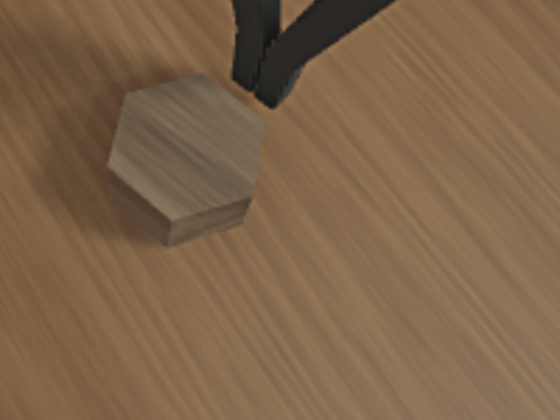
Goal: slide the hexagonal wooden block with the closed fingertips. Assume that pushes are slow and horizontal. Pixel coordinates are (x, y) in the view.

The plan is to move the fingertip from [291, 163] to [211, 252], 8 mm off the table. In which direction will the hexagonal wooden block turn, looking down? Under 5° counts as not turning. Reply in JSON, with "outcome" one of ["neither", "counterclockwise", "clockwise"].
{"outcome": "clockwise"}
